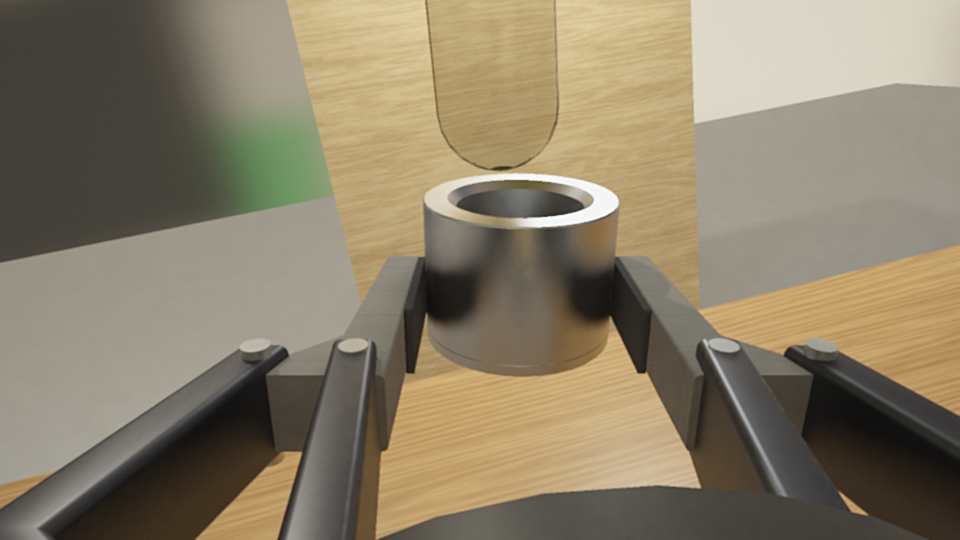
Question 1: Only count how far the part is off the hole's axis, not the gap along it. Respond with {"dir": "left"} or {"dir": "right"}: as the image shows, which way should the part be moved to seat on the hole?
{"dir": "right"}
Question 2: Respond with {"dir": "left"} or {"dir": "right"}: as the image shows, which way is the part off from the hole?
{"dir": "left"}
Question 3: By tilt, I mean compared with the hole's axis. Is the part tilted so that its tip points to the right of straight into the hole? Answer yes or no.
yes
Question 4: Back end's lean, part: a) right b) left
b
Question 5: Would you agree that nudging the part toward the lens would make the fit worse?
No
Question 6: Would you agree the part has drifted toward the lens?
No
